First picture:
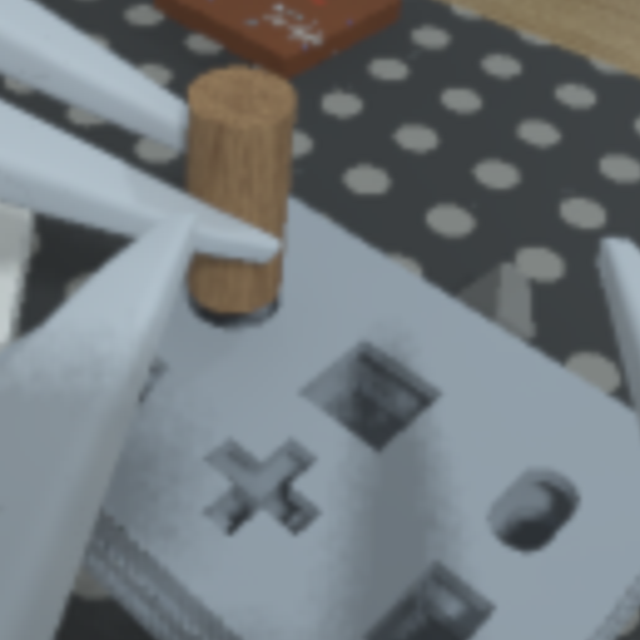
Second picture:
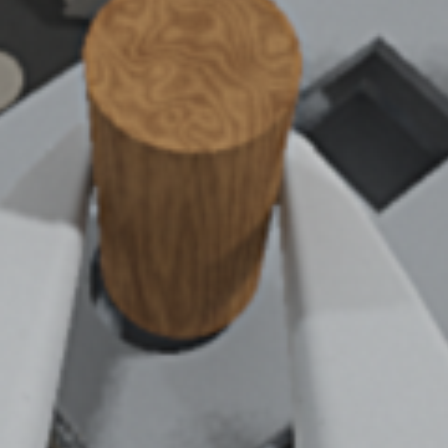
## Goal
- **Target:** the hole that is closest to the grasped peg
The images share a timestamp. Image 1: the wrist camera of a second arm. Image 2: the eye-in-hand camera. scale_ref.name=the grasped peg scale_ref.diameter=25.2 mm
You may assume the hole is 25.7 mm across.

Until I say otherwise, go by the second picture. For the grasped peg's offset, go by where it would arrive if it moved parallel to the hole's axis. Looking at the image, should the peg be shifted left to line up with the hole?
Yes

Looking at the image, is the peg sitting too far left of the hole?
No
